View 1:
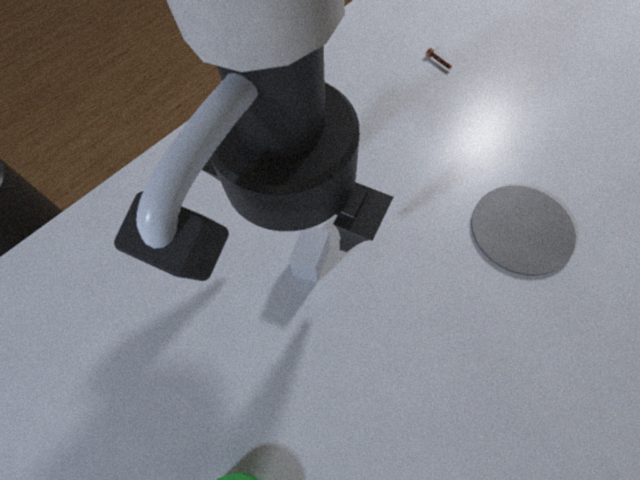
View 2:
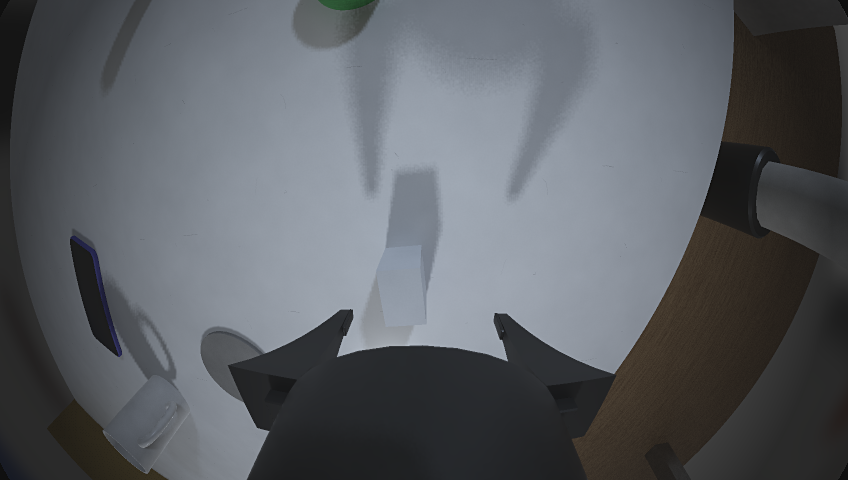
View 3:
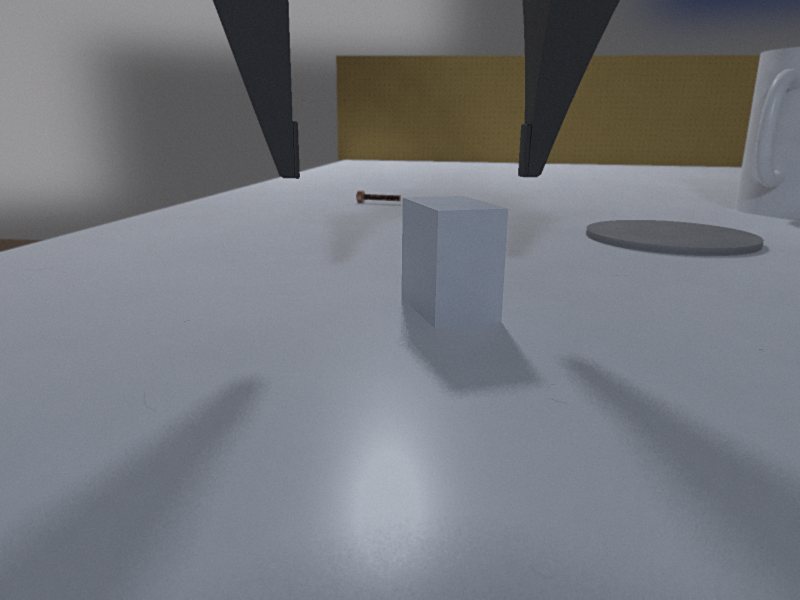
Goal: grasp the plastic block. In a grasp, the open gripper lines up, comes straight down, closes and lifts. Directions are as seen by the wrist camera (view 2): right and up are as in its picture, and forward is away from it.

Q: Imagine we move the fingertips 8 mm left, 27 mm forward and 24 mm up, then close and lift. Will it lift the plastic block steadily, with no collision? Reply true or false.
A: true

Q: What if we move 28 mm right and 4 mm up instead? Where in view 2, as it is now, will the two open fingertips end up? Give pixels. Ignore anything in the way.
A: (408, 307) and (545, 306)

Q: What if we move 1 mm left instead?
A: (351, 313) and (491, 317)

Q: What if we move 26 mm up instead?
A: (351, 262) and (494, 265)
